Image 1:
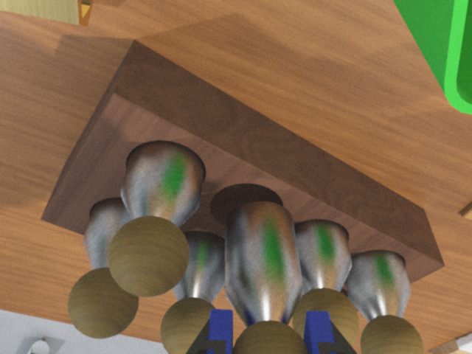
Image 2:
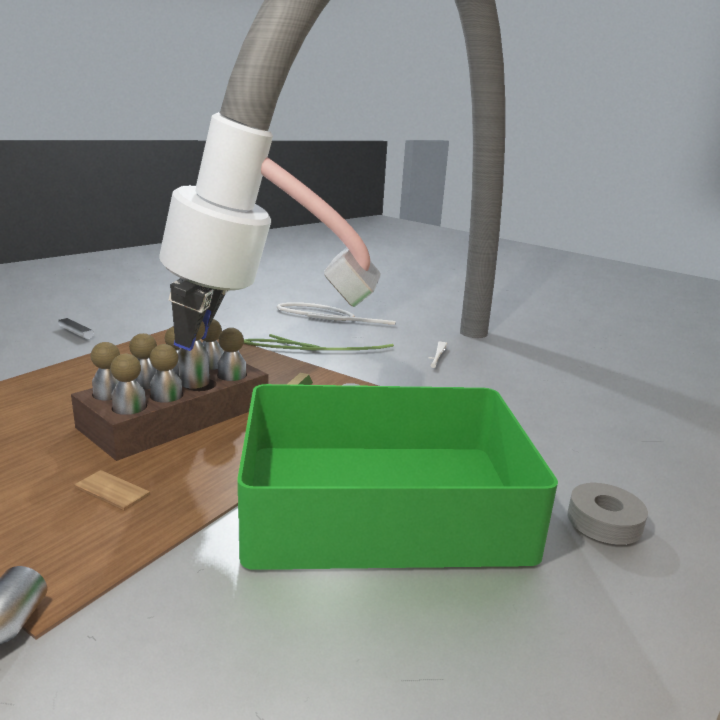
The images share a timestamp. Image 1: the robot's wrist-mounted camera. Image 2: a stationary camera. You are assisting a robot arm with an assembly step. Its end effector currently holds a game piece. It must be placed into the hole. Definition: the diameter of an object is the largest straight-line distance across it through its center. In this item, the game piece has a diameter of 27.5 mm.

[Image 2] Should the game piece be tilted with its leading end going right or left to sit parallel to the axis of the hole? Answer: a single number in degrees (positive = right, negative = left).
-1

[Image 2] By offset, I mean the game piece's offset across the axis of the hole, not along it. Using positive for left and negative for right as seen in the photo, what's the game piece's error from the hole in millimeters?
+5.4 mm

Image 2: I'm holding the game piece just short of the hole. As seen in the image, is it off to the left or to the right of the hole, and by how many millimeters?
To the left, 5.4 mm

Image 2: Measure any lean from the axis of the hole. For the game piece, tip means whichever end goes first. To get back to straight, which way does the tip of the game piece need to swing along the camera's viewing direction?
Toward the camera

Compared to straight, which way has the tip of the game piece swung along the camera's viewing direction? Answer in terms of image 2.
Away from the camera

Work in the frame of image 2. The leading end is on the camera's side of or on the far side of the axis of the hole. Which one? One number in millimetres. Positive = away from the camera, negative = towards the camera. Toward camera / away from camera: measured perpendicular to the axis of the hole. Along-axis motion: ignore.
-3.1

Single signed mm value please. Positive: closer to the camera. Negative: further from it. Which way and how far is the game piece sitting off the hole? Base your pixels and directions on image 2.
3.1
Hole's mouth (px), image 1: (246, 208)
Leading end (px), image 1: (258, 223)
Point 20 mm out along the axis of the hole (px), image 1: (246, 249)
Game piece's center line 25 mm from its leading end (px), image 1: (263, 277)
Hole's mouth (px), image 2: (200, 384)
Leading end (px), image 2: (194, 382)
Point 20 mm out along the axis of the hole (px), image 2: (199, 365)
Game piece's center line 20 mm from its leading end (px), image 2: (193, 363)
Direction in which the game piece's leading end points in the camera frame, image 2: [-0.05, 0.90, 0.42]
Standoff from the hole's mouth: 4.3 mm
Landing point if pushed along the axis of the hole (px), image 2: (195, 386)
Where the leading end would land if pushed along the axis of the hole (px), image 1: (258, 214)
